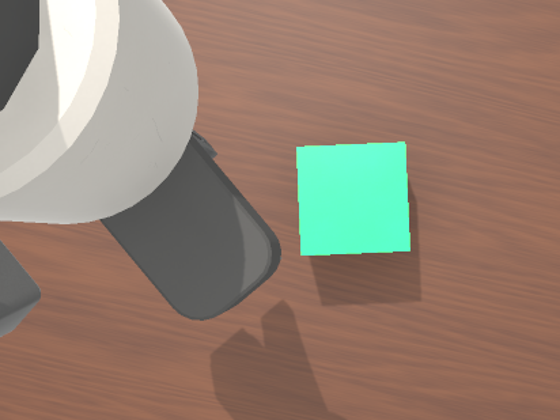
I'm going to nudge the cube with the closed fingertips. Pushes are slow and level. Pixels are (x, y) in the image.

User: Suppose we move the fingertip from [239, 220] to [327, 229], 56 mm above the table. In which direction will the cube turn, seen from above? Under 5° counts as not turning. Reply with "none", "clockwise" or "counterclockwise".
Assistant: counterclockwise
